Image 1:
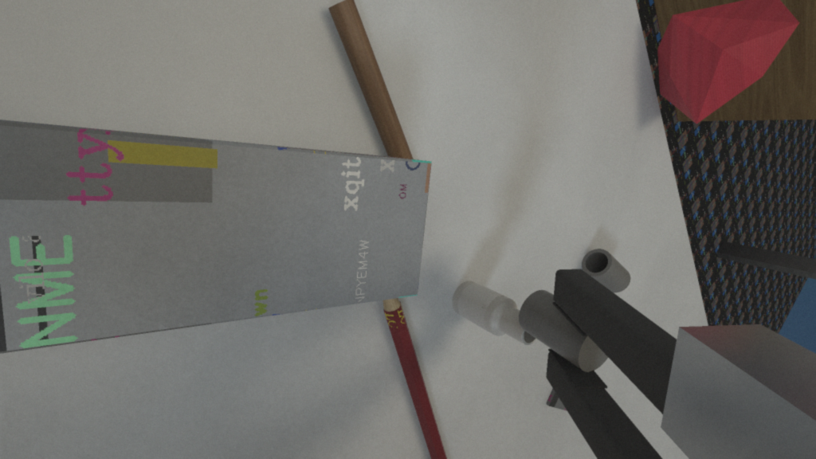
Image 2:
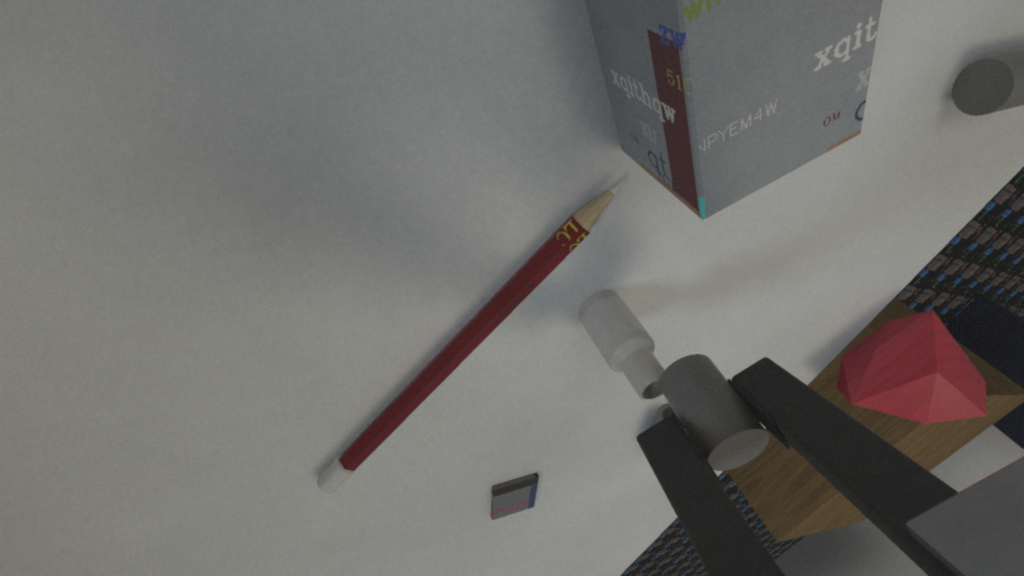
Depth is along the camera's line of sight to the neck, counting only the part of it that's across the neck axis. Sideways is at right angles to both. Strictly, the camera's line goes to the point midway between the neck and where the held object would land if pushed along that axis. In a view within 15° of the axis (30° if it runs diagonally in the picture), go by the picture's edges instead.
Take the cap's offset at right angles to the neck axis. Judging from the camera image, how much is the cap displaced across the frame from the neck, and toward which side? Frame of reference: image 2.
10 mm toward the right
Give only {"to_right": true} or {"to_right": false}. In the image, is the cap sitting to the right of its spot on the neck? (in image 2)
{"to_right": true}
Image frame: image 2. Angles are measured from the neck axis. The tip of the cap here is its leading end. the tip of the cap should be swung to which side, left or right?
left
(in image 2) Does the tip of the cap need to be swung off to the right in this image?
No.
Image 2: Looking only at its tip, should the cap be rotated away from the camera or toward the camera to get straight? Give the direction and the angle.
Toward the camera, 6°
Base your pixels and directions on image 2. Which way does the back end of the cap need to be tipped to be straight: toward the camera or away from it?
The back end needs to be tipped away from the camera.
